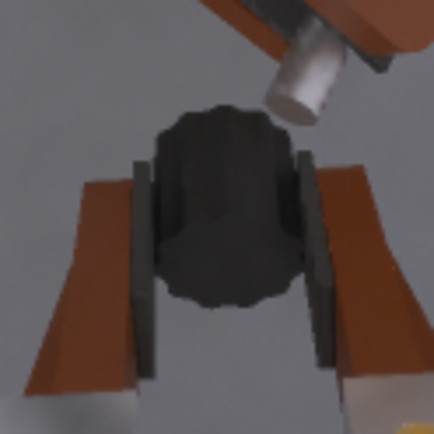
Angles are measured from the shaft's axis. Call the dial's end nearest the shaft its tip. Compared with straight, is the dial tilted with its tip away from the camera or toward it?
It's tilted with its tip away from the camera.

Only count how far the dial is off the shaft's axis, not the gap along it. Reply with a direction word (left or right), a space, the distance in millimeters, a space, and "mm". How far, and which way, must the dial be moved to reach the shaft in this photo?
right 4.3 mm

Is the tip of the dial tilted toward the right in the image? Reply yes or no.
no

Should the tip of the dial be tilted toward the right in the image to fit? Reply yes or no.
yes

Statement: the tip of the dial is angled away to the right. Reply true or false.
false
